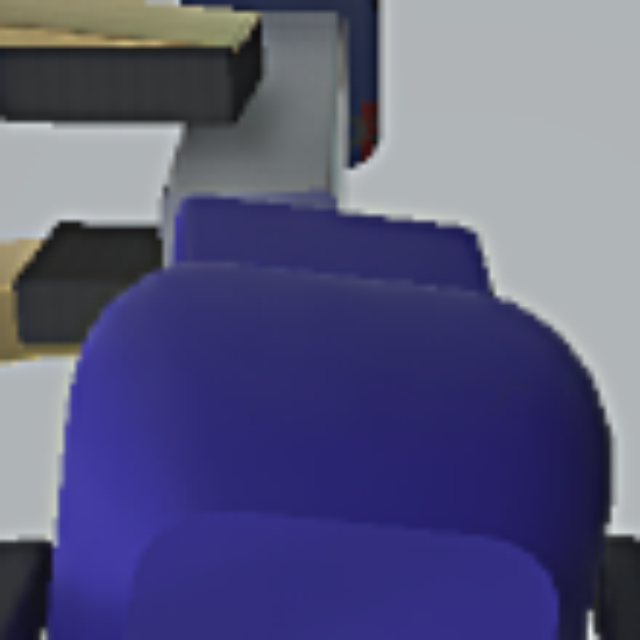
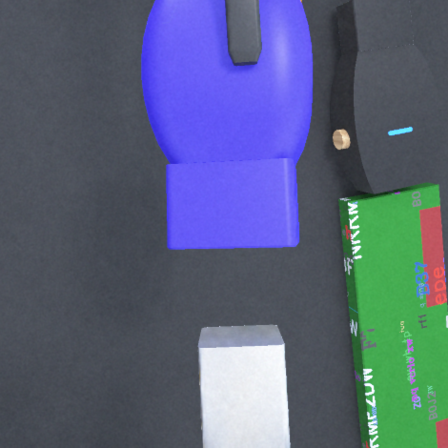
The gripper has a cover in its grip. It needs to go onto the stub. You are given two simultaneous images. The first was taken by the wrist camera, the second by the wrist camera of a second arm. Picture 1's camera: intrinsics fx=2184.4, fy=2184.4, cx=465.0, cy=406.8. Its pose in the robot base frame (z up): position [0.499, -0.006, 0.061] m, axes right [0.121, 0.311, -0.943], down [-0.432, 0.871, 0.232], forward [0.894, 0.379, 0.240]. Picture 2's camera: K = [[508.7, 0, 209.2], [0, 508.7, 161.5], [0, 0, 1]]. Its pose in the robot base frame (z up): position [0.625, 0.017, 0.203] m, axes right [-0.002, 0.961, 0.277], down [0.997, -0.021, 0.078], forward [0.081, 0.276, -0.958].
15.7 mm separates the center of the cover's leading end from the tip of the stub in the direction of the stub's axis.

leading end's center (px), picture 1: (313, 350)
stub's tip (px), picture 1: (252, 275)
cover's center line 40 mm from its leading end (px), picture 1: (327, 601)
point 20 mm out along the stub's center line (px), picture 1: (239, 364)
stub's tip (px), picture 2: (240, 335)
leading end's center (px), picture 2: (238, 245)
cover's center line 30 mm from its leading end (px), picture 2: (233, 94)
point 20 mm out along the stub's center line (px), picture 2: (234, 224)
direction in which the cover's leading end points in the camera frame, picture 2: [0.03, 0.99, -0.13]
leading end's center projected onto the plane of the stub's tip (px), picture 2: (242, 328)
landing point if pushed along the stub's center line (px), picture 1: (317, 281)

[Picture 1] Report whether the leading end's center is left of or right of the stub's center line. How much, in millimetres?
right, 5 mm

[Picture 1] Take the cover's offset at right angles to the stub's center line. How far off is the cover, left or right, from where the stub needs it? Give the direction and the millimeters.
5 mm right

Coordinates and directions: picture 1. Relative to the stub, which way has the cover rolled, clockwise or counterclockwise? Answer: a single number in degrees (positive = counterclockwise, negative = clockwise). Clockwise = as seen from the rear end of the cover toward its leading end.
-9

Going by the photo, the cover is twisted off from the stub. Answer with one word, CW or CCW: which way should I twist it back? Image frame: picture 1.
CCW

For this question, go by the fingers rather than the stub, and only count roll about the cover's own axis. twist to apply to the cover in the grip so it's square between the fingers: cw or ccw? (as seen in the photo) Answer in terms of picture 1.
ccw

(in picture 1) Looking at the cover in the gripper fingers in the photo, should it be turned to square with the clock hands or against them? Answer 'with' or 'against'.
against

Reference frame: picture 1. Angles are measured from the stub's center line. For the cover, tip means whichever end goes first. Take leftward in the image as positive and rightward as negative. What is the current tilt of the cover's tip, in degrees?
2°

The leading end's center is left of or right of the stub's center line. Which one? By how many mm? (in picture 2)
right, 1 mm
